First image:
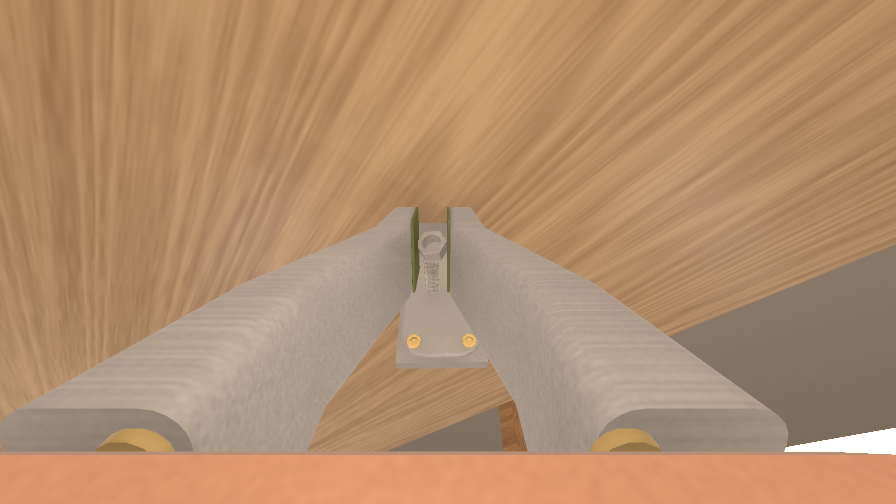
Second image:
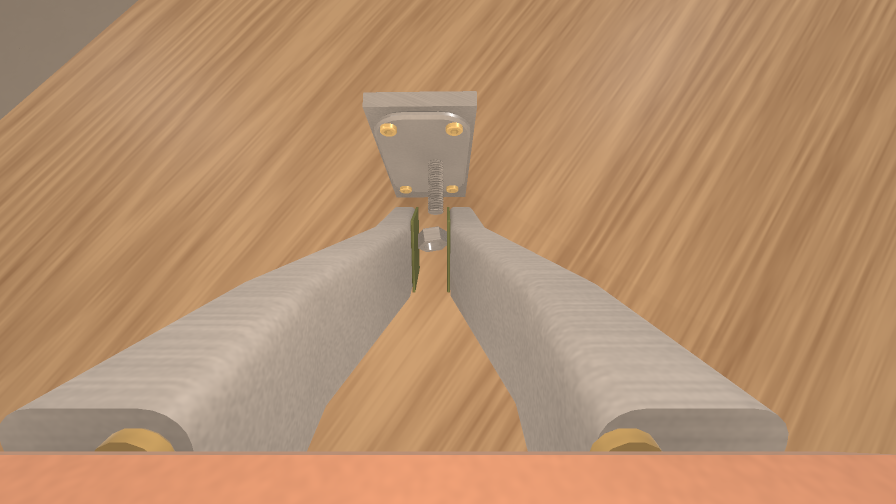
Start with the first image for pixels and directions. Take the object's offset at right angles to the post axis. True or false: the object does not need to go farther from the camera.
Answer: False
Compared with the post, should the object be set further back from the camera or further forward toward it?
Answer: Further back
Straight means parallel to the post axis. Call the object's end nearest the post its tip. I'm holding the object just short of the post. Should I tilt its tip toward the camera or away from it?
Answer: Toward the camera.
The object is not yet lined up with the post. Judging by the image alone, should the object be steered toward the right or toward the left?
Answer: Toward the left
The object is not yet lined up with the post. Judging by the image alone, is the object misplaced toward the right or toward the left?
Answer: Toward the right
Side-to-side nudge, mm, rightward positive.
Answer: -1 mm
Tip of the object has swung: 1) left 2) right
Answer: 2
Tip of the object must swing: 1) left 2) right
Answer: 1
